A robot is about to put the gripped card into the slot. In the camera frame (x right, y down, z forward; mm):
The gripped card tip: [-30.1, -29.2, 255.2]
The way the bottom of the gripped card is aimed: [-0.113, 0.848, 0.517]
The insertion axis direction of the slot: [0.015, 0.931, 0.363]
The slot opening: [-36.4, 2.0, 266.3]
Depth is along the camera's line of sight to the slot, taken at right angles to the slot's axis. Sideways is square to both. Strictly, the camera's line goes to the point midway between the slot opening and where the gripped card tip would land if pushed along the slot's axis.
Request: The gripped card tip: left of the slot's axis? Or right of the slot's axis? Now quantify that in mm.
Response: right, 6.9 mm

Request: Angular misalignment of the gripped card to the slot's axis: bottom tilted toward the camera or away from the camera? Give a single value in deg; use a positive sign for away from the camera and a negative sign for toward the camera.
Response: 11

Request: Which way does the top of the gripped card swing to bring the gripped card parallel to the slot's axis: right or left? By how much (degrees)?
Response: left, 6 deg
